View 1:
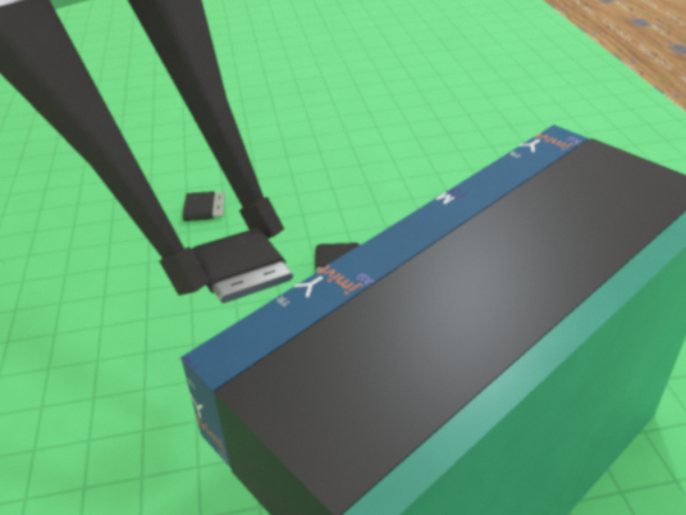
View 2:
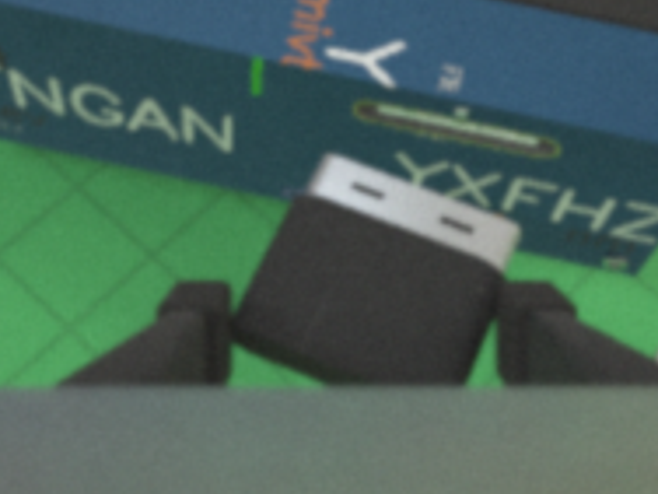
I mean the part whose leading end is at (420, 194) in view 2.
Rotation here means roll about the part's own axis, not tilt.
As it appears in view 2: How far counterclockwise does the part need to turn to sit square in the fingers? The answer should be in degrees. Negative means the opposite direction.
0
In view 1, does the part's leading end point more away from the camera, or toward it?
Toward
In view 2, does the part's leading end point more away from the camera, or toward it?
Away
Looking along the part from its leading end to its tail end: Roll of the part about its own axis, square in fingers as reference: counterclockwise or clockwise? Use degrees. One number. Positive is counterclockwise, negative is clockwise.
0
